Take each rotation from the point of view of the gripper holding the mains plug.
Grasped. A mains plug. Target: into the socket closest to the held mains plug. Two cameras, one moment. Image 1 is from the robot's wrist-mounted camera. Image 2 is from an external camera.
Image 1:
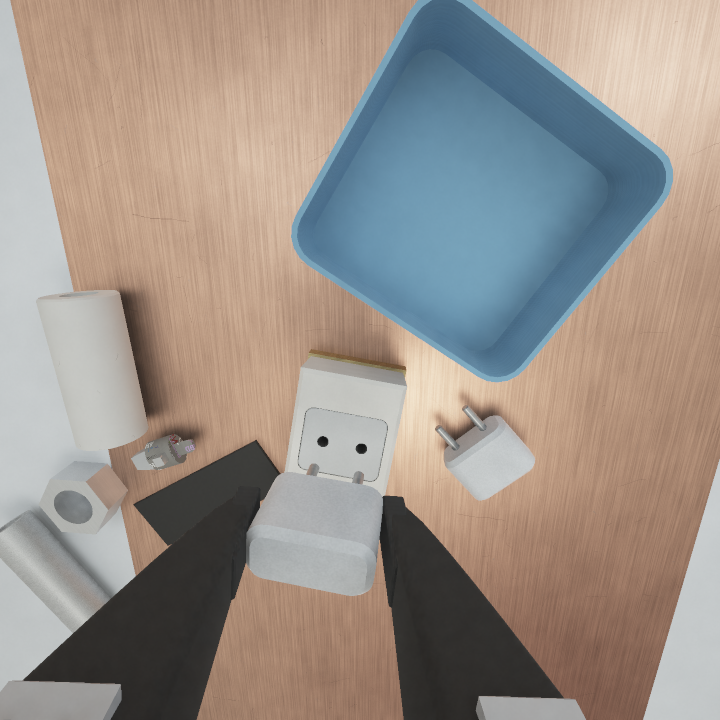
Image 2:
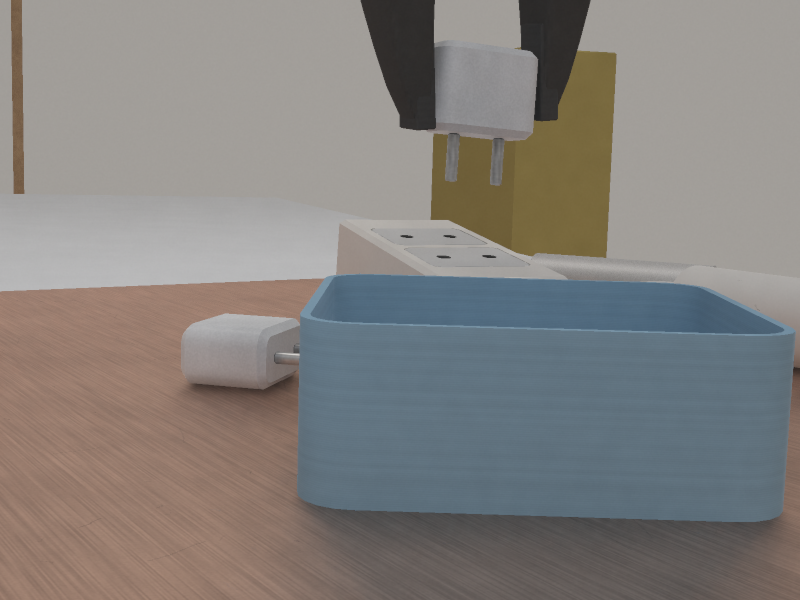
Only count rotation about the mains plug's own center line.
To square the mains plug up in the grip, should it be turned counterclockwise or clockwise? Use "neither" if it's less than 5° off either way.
neither
